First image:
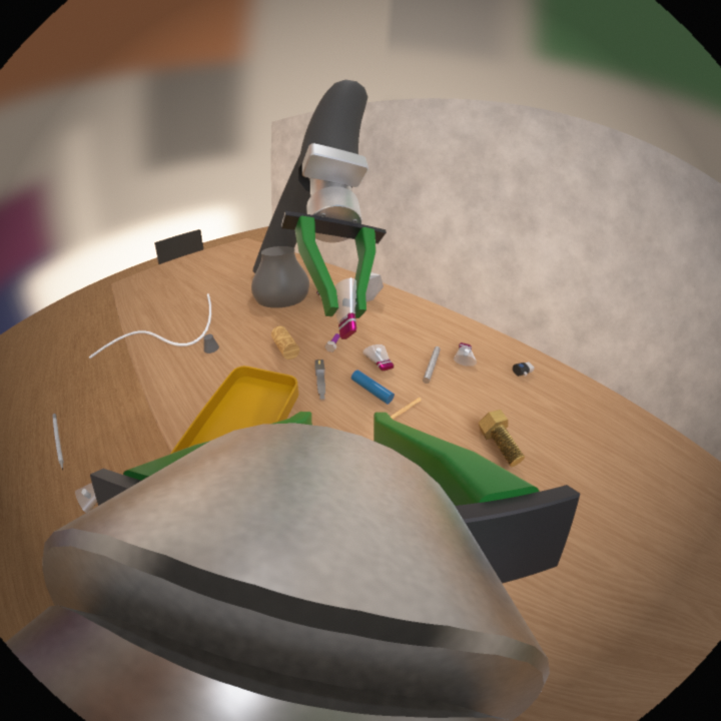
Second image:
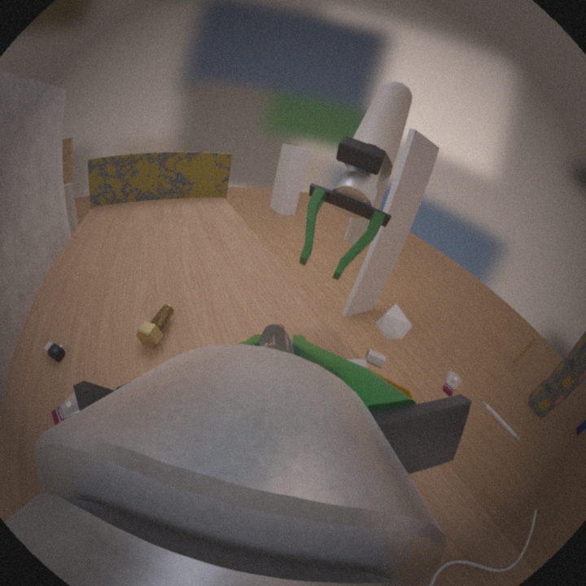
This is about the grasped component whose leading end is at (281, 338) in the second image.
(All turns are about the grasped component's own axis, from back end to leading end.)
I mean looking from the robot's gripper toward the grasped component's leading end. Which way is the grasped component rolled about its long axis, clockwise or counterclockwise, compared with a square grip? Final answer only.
counterclockwise
